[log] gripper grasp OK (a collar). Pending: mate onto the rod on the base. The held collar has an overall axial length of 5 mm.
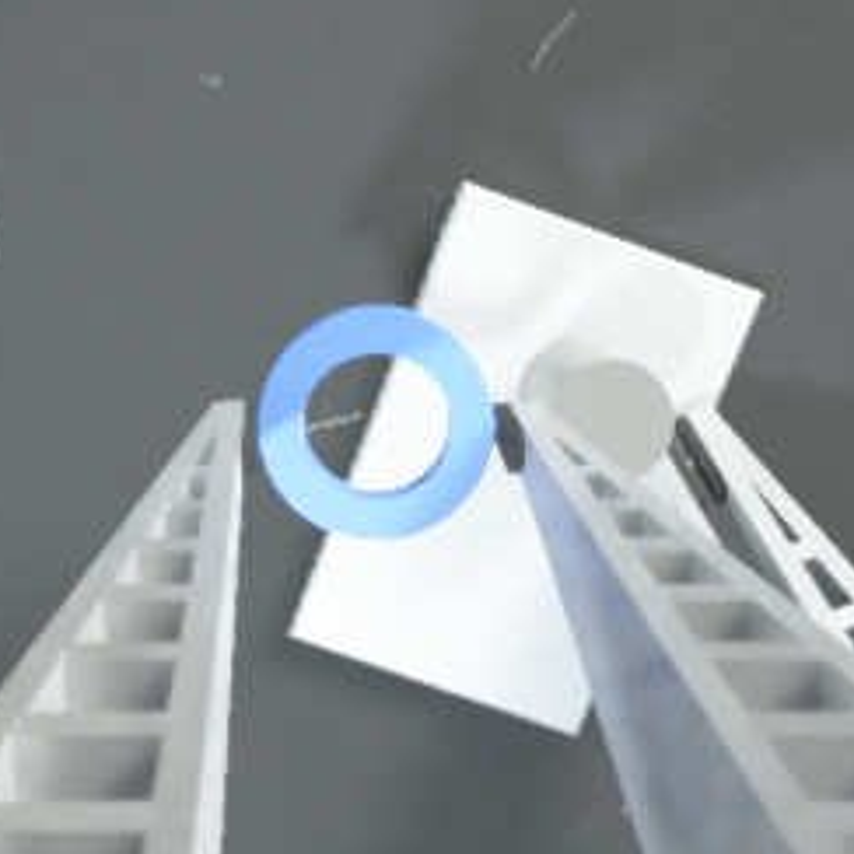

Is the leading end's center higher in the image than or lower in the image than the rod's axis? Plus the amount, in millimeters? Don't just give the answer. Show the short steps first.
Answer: Leading end at (376, 419), rod at (610, 422)
Gap along the axis ≈ 15.7 mm
Pushed straight on, it lands at (368, 397)
Its miss has a component of 25.5 px toward the top of the picture
Scale that way ≈ 7.37 px/mm
Offset = 25.5 / 7.37 = 3.5 mm
Answer: 3.5 mm higher
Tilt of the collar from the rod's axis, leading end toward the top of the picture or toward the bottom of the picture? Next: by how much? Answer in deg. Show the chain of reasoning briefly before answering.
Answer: Leading end at (376, 419)
10 mm back along its center line: (376, 435)
If it were straight, that would be at (382, 435)
The difference has a component of 0.3 px toward the top of the picture
At about 8.46 px/mm, that's 0.3 / 8.46 = 0.0 mm
Its back end leans asin(0.0 / 10) = 0° that way
Answer: 0°
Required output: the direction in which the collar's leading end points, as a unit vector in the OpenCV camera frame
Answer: [0.06, -0.16, 0.99]
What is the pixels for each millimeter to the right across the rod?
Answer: 7.5
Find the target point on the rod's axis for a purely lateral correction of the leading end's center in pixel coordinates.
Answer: (639, 447)
